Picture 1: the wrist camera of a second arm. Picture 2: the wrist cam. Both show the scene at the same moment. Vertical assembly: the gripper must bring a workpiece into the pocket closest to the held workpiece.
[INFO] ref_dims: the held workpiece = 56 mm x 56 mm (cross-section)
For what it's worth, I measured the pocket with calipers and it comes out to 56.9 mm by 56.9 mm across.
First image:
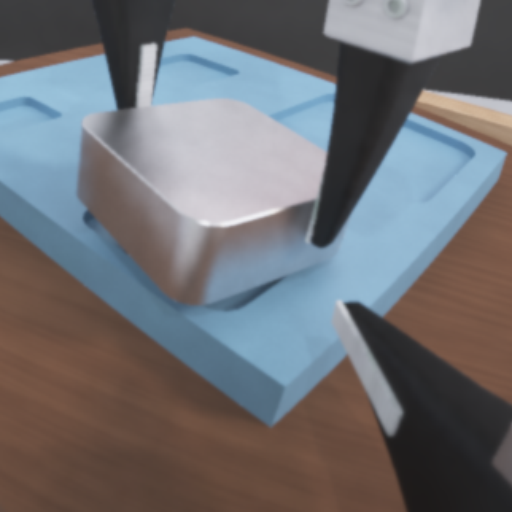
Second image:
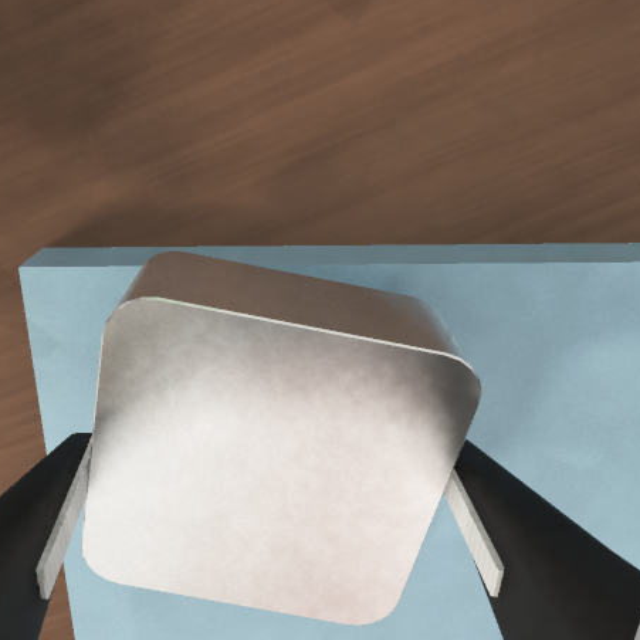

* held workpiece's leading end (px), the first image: (207, 219)
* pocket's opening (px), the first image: (212, 224)
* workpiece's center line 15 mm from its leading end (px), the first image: (218, 169)
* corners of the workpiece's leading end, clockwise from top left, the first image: (66, 186), (222, 157), (349, 251), (182, 314)
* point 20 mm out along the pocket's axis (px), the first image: (221, 162)
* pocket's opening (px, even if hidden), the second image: (283, 422)
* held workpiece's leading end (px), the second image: (267, 407)
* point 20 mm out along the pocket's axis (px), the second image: (290, 484)
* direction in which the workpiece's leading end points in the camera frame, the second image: [0.05, -0.39, 0.92]
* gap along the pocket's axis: 6.9 mm
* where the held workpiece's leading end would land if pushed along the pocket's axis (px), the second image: (266, 389)
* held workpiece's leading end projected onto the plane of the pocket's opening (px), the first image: (204, 240)
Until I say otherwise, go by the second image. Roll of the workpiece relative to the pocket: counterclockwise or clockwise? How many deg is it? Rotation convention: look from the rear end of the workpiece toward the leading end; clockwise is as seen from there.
11.3° clockwise
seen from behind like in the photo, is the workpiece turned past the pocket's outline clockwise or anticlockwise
clockwise
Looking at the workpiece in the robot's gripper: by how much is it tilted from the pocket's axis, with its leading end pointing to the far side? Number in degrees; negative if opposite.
-2.3
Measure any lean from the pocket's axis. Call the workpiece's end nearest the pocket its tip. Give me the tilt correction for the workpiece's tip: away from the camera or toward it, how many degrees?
Away from the camera, 2.3°
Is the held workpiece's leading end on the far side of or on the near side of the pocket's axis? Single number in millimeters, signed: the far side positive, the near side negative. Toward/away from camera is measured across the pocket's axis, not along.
-8.0
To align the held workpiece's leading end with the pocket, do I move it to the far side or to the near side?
far side
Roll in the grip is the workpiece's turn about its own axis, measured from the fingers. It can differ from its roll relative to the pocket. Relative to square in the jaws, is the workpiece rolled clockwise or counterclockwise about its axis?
clockwise
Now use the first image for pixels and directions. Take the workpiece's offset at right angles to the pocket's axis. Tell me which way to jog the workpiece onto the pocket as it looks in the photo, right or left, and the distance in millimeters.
Right, 1.6 millimeters
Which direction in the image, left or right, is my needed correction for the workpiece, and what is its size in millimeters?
Right, 1.6 mm
